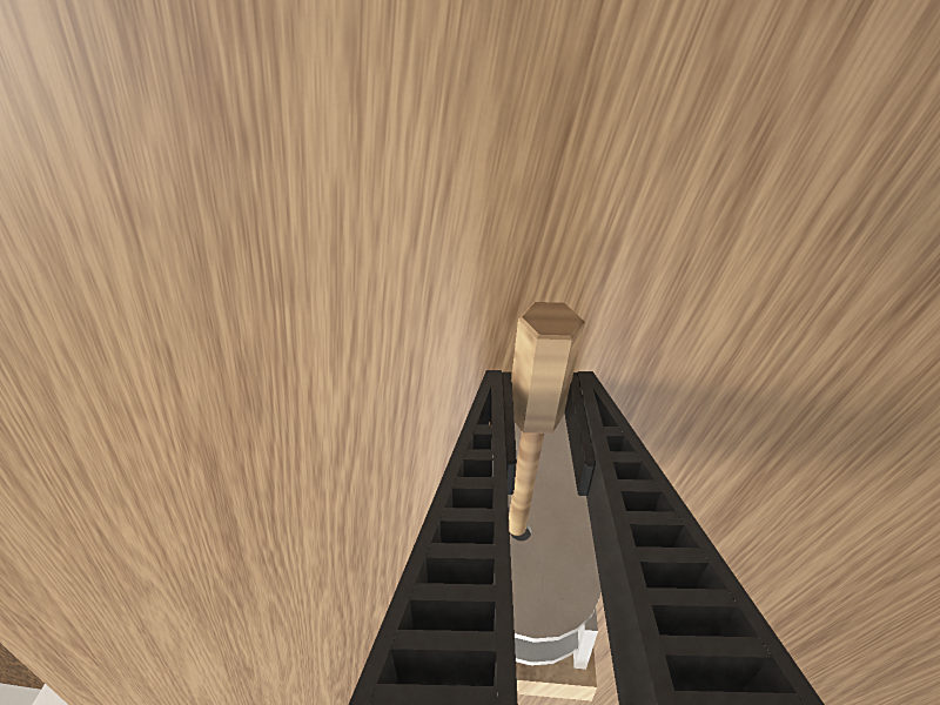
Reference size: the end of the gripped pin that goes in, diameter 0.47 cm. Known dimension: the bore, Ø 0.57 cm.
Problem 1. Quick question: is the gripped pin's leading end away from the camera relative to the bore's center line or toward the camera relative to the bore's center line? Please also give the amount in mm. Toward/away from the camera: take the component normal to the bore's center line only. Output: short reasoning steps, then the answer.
Tip at [516, 527], bore at [520, 531]
Gap along the axis ≈ 5.3 mm
Pushed straight in, it lands at [516, 538]
Its miss has a component of 7.9 px toward the camera
Scale that way ≈ 3.48 px/mm
Offset = 7.9 / 3.48 = 2.3 mm
So: Toward, 2.3 mm
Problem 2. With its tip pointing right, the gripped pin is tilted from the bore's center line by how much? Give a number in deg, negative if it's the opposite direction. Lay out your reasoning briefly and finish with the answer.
Tip at [516, 527]
50 mm back along its center line: [539, 391]
If it were straight, that would be at [525, 385]
The difference has a component of 14.8 px right
At about 5.3 px/mm, that's 14.8 / 5.3 = 2.8 mm
Its rear end leans asin(2.8 / 50) = 3° that way, so its tip points left
So: -3
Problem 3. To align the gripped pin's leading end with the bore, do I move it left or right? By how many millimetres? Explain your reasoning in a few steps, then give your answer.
Tip at [516, 527], bore at [520, 531]
Gap along the axis ≈ 5.3 mm
Pushed straight in, it lands at [516, 538]
Its miss has a component of 4.0 px left
Scale that way ≈ 3.86 px/mm
Offset = 4.0 / 3.86 = 1.0 mm
So: Right, 1.0 mm
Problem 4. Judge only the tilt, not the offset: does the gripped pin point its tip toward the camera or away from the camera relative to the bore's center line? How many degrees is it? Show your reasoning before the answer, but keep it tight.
Tip at [516, 527]
50 mm back along its center line: [539, 391]
If it were straight, that would be at [525, 385]
The difference has a component of 5.1 px toward the camera
At about 3.67 px/mm, that's 5.1 / 3.67 = 1.4 mm
Its rear end leans asin(1.4 / 50) = 2° that way, so its tip points away from the camera
So: Away, 2°
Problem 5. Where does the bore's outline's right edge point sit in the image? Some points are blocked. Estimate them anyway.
[531, 532]
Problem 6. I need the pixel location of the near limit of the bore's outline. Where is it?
[520, 541]
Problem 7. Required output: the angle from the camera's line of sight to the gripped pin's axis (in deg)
30°
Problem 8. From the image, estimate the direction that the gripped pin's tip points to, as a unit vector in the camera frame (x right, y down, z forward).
[-0.03, 0.74, 0.67]
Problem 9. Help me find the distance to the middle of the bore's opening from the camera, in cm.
14.6 cm
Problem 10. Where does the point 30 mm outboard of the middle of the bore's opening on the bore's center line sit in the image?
[525, 459]
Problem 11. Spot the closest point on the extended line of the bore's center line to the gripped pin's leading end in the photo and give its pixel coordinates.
[521, 519]
